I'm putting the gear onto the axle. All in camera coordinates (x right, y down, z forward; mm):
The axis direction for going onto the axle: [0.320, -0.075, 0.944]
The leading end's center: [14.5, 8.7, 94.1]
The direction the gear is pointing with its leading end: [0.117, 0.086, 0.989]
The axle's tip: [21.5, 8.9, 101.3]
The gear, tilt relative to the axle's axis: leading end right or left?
Left
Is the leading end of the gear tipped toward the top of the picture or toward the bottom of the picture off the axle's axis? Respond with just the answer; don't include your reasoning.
Down
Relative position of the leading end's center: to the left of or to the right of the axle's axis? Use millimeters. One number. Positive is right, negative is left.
-4.3
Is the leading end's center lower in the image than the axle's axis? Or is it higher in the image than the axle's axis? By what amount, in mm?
Higher, 0.8 mm
